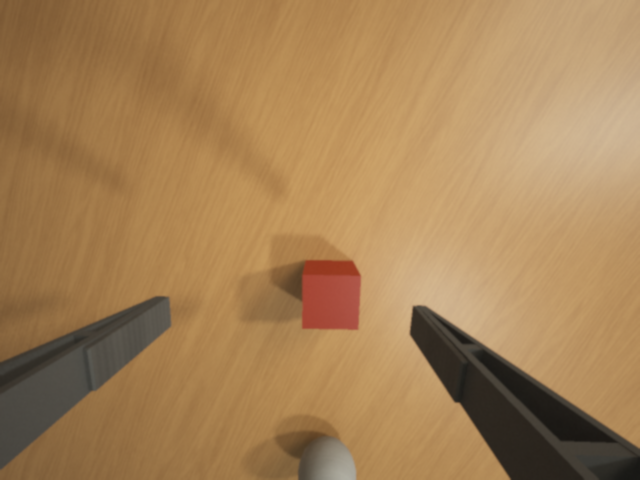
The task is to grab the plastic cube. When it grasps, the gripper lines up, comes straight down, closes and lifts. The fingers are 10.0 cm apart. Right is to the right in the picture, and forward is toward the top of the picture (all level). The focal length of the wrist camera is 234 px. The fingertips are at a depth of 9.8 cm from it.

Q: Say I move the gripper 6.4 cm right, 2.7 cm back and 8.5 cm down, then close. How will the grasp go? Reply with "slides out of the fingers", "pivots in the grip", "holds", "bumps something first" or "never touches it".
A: bumps something first

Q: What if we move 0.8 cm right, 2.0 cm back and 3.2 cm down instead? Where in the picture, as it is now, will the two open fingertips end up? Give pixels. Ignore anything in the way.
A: (225, 317) and (401, 323)

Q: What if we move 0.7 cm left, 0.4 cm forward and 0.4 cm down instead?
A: (159, 298) and (390, 306)

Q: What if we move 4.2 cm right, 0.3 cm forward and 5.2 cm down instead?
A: (287, 268) and (444, 274)

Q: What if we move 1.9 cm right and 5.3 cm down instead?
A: (253, 271) and (409, 277)
